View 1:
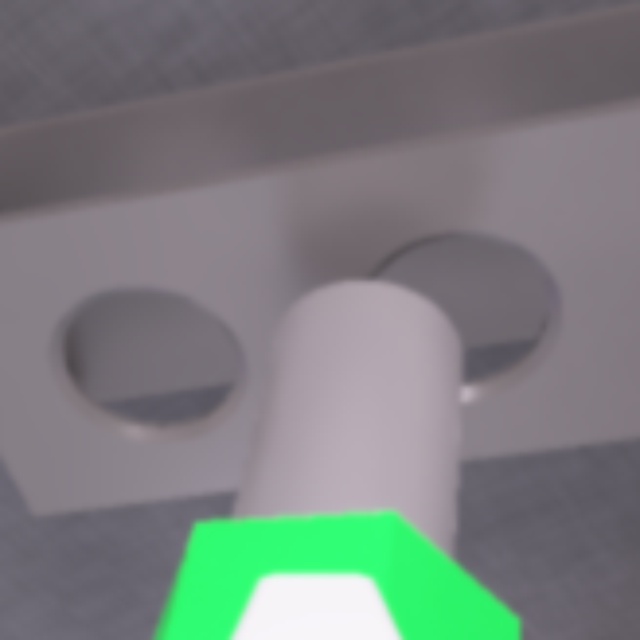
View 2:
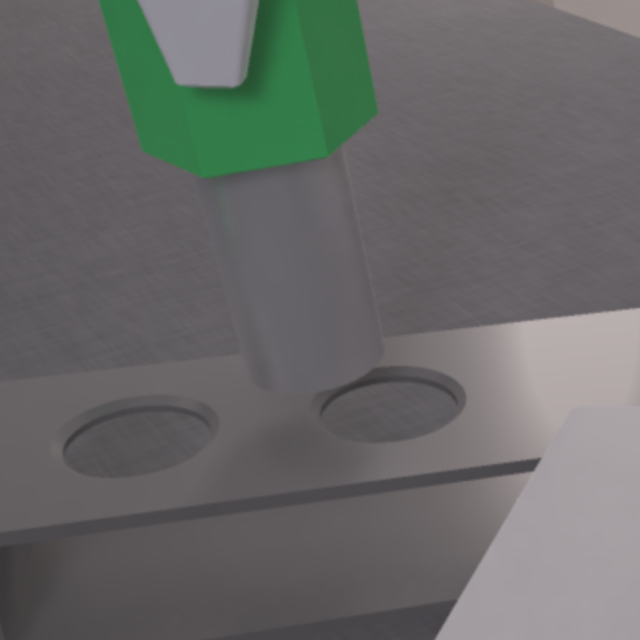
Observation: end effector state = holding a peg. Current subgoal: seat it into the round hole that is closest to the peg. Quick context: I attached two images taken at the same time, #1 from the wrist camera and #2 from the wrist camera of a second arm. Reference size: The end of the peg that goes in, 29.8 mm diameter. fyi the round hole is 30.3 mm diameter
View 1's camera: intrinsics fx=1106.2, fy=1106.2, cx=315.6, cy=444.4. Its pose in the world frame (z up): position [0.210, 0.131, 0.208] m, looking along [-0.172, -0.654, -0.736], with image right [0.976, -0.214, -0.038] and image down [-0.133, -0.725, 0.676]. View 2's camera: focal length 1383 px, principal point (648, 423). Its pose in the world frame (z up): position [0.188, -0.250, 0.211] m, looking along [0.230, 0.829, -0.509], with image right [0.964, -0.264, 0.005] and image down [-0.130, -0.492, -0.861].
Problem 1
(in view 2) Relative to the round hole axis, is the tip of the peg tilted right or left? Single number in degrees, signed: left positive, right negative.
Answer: -5.1
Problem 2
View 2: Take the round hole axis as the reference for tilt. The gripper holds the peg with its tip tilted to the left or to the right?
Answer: The tip is tilted to the right.
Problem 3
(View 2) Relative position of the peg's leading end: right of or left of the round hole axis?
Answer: left
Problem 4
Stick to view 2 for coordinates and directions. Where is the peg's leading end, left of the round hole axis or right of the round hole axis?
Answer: left
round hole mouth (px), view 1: (456, 322)
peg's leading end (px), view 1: (367, 358)
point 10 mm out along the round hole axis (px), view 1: (460, 359)
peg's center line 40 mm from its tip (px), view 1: (340, 553)
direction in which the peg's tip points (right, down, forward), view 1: [0.12, -0.69, 0.71]
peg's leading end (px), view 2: (316, 358)
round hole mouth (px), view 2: (388, 402)
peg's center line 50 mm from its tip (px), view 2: (264, 139)
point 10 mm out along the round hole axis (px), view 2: (384, 362)
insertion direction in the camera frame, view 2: [-0.01, 0.86, 0.51]
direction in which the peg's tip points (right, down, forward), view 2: [0.08, 0.84, 0.54]
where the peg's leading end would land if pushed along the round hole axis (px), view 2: (322, 402)
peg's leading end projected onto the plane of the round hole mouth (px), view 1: (367, 316)
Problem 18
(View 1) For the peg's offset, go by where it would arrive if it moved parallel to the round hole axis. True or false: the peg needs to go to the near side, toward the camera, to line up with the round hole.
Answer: False
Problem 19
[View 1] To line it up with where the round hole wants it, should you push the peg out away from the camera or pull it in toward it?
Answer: Push out
